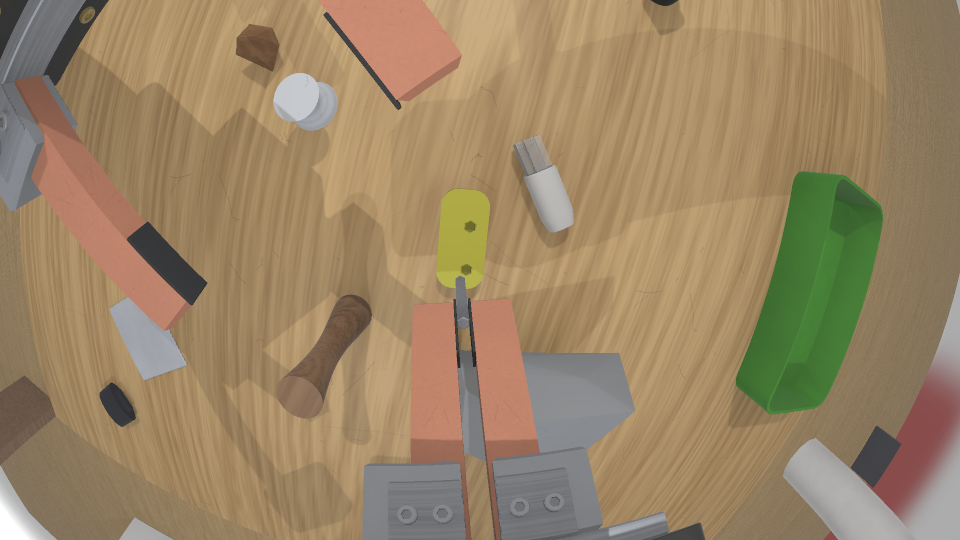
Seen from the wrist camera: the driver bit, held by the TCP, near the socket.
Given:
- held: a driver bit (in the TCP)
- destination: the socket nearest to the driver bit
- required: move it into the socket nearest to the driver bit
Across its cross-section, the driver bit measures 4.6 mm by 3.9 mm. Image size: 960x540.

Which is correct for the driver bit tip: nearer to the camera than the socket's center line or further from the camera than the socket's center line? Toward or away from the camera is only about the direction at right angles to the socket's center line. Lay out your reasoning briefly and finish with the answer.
Tip at (460, 280), socket at (466, 270)
Gap along the axis ≈ 6.9 mm
Pushed straight in, it lands at (459, 276)
Its miss has a component of 4.9 px further from the camera
Scale that way ≈ 2.18 px/mm
Offset = 4.9 / 2.18 = 2.2 mm
Final answer: further

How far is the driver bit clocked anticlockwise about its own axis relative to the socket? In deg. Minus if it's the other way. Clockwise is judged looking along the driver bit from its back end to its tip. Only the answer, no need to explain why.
8

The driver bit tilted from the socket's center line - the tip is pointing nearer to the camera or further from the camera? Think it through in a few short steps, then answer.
If it were straight, the driver bit would be seen about 16° from end-on
It's seen about 20° from end-on
Its back end leans 20 - 16 = 4° further from the camera, so its tip points nearer to the camera
Final answer: nearer
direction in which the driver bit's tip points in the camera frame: [-0.08, -0.31, 0.95]
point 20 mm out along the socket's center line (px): (468, 283)
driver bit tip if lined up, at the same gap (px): (467, 274)
